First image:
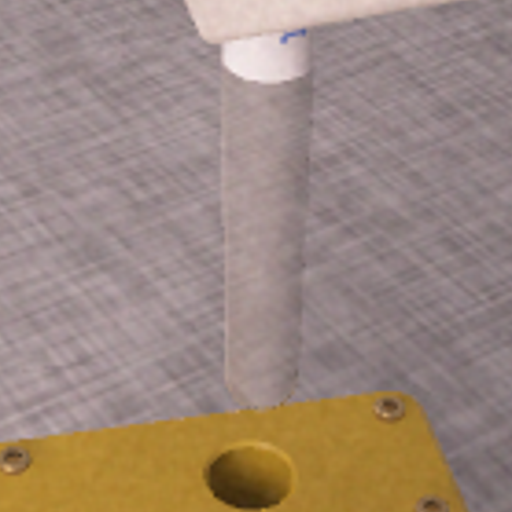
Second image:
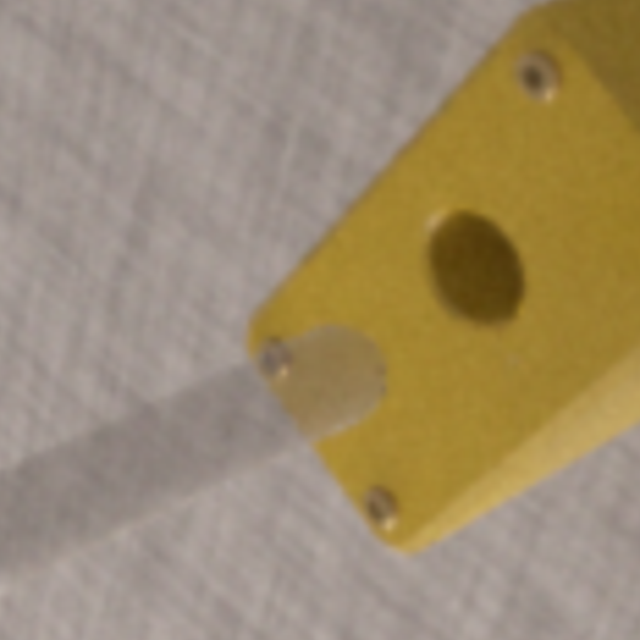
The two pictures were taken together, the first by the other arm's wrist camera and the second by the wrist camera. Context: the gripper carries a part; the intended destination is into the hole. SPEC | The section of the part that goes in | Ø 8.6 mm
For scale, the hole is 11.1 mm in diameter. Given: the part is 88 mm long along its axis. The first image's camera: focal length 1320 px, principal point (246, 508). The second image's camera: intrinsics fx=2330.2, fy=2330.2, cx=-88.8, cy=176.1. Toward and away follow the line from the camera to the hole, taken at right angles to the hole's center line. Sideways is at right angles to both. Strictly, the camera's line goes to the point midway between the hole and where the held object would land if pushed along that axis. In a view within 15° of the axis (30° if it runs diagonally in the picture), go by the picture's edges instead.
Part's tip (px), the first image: (260, 400)
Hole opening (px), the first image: (250, 474)
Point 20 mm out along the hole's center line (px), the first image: (256, 360)
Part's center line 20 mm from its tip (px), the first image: (264, 263)
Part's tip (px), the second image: (370, 359)
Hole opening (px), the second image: (471, 269)
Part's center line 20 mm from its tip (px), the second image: (201, 437)
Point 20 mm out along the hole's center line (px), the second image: (321, 344)
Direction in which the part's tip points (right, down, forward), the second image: [0.80, -0.29, 0.52]
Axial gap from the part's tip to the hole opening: 16.4 mm
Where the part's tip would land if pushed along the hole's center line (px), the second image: (491, 296)
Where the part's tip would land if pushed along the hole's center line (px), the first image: (255, 492)

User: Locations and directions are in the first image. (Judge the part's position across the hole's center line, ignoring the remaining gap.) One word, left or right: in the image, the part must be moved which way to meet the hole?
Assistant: left

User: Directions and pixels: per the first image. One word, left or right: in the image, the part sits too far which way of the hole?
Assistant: right

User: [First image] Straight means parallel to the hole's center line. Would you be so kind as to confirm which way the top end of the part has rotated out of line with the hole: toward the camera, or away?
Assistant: Away

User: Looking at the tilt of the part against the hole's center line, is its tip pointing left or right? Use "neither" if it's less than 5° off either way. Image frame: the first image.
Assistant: neither

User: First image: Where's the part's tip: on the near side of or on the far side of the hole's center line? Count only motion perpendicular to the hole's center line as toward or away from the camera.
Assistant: Near side

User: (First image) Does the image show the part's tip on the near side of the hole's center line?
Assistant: Yes
